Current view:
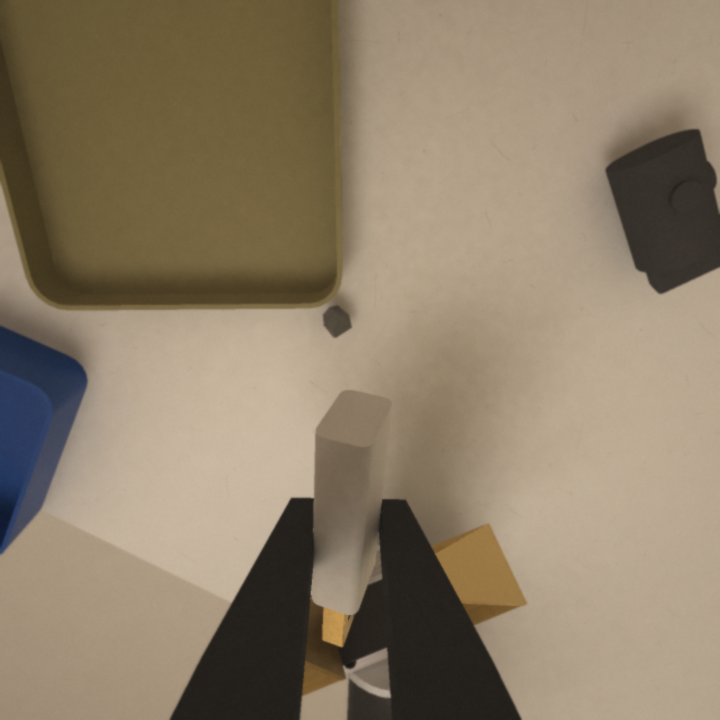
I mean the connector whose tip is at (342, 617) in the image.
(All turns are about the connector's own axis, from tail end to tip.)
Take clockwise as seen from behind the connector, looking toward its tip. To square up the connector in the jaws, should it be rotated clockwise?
no
